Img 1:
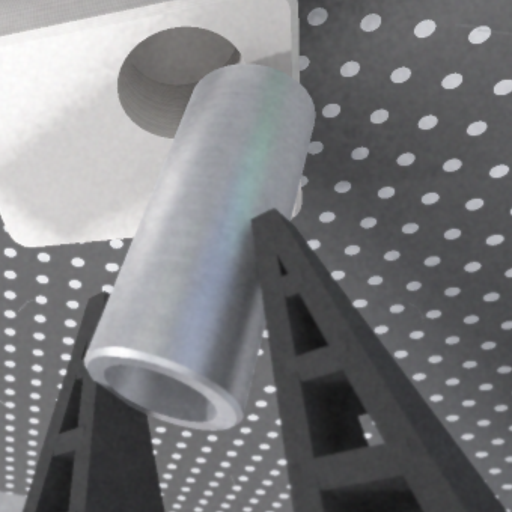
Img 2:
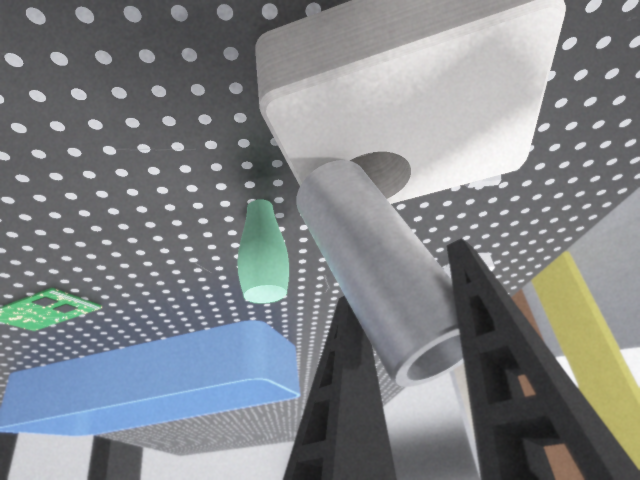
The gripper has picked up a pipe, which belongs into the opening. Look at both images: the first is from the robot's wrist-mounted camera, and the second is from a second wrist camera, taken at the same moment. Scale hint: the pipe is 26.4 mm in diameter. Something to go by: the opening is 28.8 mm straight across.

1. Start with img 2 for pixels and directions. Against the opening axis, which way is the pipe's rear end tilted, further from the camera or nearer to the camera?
Nearer
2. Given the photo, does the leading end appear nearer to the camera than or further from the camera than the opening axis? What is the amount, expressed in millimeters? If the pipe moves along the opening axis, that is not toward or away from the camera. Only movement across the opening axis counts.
Nearer, 4.9 mm
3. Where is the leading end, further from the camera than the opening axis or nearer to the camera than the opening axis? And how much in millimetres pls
Nearer, 4.9 mm
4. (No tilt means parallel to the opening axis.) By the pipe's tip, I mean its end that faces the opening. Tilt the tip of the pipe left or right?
Right
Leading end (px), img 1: (250, 112)
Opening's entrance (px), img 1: (181, 86)
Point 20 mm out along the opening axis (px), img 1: (181, 139)
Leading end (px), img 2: (332, 193)
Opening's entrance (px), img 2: (371, 180)
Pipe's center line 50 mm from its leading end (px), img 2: (406, 303)
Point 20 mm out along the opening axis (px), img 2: (382, 226)
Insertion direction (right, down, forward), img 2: [-0.12, -0.85, 0.51]
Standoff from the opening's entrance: 5.4 mm
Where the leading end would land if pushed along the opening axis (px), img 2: (329, 181)
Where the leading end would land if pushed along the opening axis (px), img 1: (248, 98)
